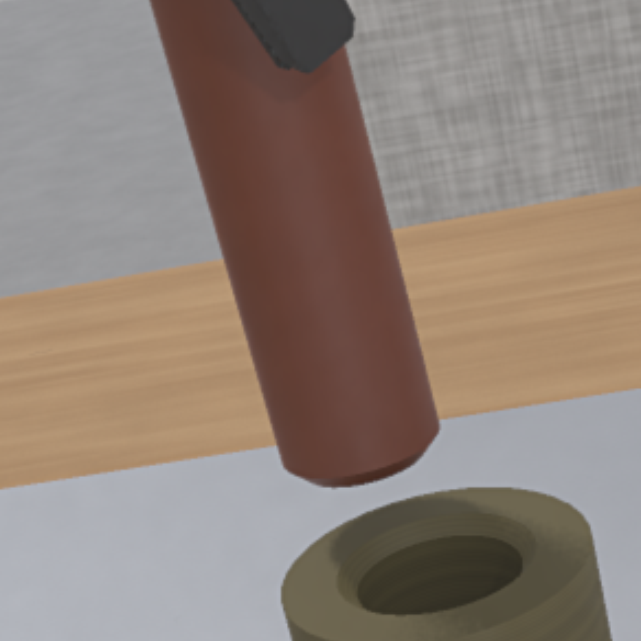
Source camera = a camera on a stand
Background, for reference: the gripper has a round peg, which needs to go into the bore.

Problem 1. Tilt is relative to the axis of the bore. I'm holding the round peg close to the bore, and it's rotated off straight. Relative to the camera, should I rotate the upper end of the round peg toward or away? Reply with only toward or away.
toward

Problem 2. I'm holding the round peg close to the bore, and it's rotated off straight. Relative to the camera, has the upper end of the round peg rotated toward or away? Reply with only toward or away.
away

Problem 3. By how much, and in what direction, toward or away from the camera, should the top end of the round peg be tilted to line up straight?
4° toward the camera

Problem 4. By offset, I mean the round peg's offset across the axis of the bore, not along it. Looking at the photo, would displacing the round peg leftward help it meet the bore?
No

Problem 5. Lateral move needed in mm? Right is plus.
4.5 mm

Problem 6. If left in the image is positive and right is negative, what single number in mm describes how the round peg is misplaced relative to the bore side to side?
+4.5 mm

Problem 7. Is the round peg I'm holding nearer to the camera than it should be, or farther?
It's farther than it should be.
